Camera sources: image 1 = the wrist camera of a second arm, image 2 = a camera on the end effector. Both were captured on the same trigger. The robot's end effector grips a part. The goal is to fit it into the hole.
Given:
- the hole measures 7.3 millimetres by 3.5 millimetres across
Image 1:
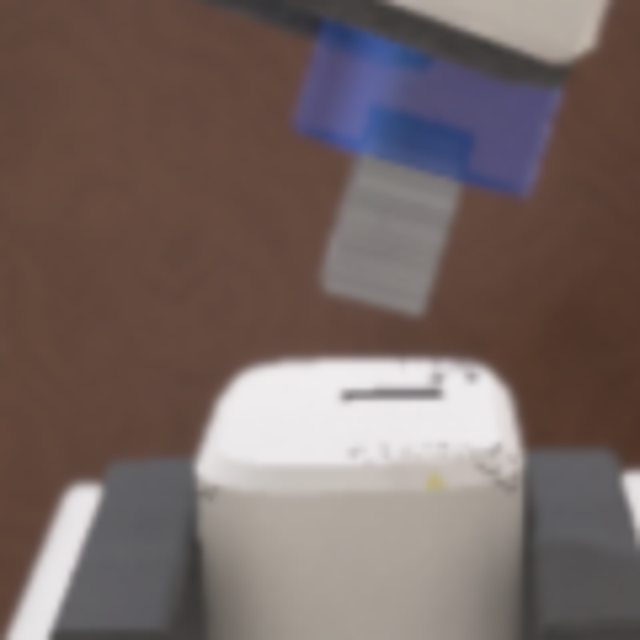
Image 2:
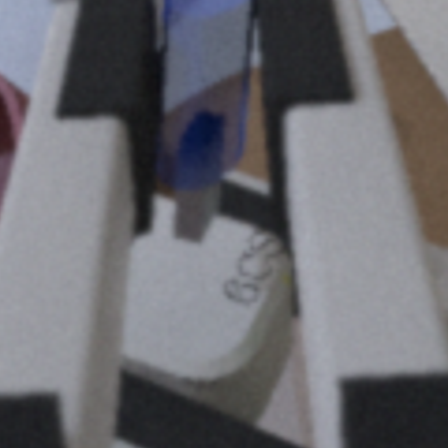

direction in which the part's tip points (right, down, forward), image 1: [-0.28, 0.93, 0.24]
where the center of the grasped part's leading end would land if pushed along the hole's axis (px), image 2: [201, 276]
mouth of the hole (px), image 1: [391, 393]

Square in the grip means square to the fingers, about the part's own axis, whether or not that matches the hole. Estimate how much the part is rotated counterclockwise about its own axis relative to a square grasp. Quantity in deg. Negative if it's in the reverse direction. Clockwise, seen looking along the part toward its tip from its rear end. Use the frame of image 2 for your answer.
-17
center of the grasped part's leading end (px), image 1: [370, 298]
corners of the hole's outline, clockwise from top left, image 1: [345, 389], [438, 387], [439, 398], [344, 400]

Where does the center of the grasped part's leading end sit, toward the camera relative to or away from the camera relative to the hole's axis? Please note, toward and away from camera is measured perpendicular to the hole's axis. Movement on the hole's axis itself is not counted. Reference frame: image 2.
toward
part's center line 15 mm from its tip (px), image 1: [431, 90]

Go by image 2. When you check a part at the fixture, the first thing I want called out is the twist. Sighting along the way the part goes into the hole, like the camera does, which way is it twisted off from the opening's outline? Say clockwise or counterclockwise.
counterclockwise

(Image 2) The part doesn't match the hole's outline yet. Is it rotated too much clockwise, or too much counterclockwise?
It's rotated too much counterclockwise.
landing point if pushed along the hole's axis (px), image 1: [373, 432]
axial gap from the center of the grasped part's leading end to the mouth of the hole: 9.8 mm
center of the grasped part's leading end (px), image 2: [196, 224]
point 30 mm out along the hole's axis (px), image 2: [88, 66]

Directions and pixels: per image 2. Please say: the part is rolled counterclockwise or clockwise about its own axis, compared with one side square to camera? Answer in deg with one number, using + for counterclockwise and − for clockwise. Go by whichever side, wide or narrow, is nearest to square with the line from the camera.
-15

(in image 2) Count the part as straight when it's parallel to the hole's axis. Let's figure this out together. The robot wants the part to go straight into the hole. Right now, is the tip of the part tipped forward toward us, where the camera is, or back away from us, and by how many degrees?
Forward toward us, 16 degrees.
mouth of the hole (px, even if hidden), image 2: [116, 238]
